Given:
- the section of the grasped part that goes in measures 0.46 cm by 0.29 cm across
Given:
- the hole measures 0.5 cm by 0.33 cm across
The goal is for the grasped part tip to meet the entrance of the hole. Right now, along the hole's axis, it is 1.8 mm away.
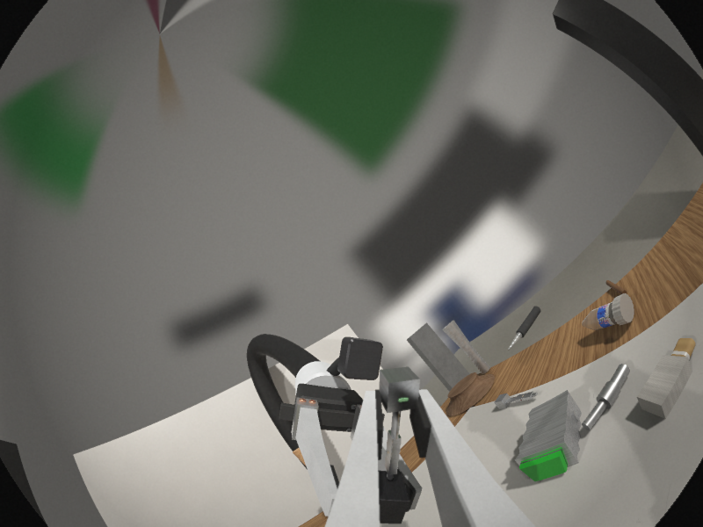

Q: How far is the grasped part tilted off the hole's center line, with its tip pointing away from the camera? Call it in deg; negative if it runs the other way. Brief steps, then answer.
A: If it were straight, the grasped part would be seen about 58° from end-on
It's seen about 42° from end-on
Its rear end leans 58 - 42 = 16° closer to the camera, so its tip points farther from the camera
=> +16
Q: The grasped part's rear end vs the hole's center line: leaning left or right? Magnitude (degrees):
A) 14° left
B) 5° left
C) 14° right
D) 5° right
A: B
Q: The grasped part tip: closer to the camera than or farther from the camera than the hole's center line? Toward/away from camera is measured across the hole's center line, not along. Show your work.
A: Tip at (389, 477), hole at (390, 478)
Gap along the axis ≈ 1.8 mm
Pushed straight in, it lands at (389, 479)
Its miss has a component of 1.6 px closer to the camera
Scale that way ≈ 0.99 px/mm
Offset = 1.6 / 0.99 = 1.6 mm
=> closer
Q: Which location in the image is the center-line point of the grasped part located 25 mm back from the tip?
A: (393, 441)
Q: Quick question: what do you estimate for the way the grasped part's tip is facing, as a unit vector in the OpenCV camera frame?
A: [0.00, 1.00, -0.01]
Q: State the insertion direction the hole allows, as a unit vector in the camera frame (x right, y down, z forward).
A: [-0.17, 0.95, -0.25]
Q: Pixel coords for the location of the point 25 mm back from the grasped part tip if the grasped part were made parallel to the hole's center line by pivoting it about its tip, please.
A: (400, 435)
